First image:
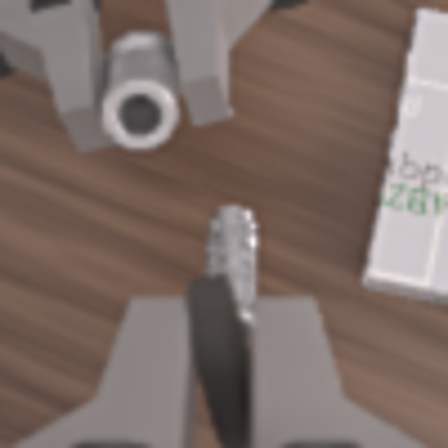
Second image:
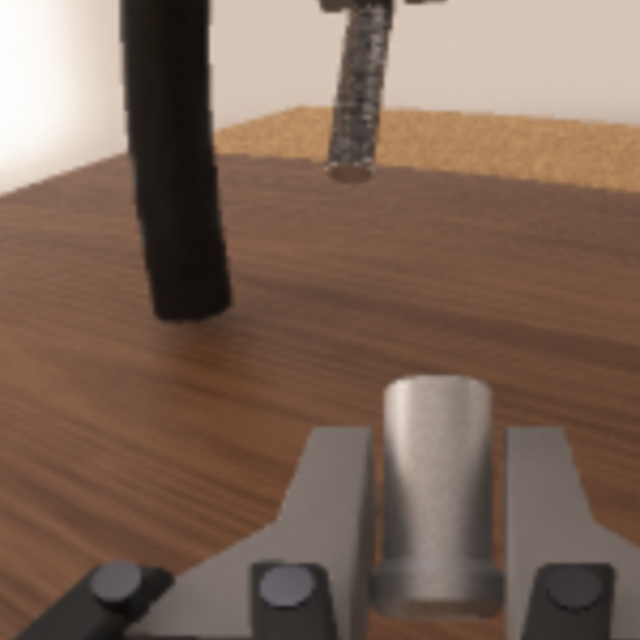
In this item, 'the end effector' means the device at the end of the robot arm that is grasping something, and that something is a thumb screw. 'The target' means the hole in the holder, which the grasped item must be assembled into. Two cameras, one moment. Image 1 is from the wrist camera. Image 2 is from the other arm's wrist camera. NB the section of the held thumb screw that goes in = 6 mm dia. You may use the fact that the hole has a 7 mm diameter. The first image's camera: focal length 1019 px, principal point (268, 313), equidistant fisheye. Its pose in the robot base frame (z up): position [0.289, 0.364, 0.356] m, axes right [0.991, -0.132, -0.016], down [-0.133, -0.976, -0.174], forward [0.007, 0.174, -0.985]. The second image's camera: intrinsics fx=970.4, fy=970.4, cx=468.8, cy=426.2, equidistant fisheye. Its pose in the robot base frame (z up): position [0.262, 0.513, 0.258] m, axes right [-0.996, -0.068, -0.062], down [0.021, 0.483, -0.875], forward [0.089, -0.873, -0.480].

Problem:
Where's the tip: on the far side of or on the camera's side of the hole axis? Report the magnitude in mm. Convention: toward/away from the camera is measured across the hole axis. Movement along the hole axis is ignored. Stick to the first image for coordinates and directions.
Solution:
3.9 mm to the far side
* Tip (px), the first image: (231, 226)
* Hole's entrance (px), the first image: (139, 116)
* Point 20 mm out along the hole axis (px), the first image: (133, 169)
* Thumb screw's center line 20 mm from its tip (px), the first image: (228, 308)
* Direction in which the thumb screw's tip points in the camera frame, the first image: [-0.01, -0.53, 0.85]
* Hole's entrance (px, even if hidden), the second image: (438, 389)
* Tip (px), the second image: (349, 174)
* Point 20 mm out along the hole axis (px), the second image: (440, 217)
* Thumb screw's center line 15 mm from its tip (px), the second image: (362, 73)
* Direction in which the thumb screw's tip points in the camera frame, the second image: [-0.06, 0.97, -0.22]
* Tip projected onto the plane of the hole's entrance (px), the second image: (338, 405)
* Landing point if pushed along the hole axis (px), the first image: (223, 140)
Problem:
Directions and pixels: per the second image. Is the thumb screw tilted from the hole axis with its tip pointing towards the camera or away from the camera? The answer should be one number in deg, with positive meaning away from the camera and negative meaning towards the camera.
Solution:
0.9
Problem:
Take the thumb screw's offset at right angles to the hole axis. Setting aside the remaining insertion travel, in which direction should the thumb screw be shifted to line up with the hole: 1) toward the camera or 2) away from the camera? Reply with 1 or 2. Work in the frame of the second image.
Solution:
1
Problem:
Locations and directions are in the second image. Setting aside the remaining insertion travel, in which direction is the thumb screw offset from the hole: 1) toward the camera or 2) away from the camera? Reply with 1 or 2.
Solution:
2
